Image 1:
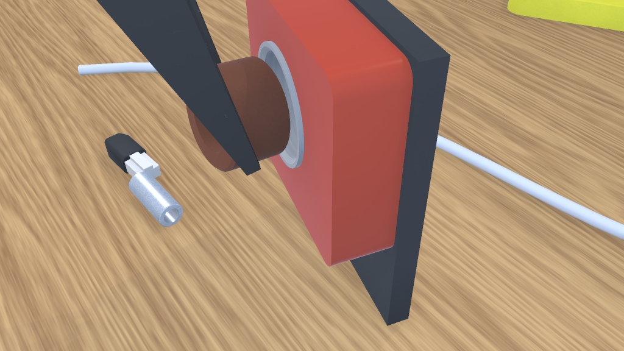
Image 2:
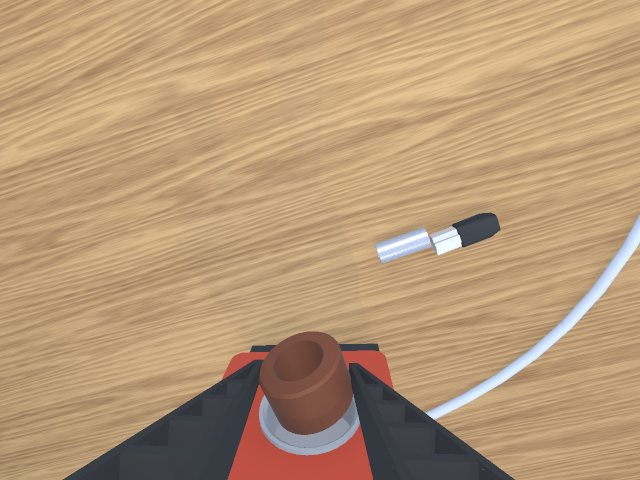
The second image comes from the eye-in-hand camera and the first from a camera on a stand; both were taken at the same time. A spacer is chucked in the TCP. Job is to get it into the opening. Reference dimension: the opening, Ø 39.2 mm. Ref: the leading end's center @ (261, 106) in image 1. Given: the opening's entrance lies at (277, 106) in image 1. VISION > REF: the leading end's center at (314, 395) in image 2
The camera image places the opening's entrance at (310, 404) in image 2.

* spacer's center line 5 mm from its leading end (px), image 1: (249, 110)
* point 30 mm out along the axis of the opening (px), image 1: (193, 125)
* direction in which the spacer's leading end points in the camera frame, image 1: [0.81, -0.30, 0.51]
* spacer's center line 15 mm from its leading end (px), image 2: (303, 370)
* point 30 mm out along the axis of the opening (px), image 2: (306, 346)
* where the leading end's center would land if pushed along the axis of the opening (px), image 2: (314, 404)
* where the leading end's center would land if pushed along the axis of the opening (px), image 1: (275, 103)
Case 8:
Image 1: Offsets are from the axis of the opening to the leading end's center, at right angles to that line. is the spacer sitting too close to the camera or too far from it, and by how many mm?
too far from the camera, 1 mm
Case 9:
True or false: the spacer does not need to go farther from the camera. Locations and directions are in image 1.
True
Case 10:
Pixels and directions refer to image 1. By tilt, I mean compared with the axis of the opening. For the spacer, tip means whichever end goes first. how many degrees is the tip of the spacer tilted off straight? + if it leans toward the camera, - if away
-16°
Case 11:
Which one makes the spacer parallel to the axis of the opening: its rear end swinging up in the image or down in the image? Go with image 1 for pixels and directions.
up
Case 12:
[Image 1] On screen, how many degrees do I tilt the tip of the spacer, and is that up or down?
3°, down
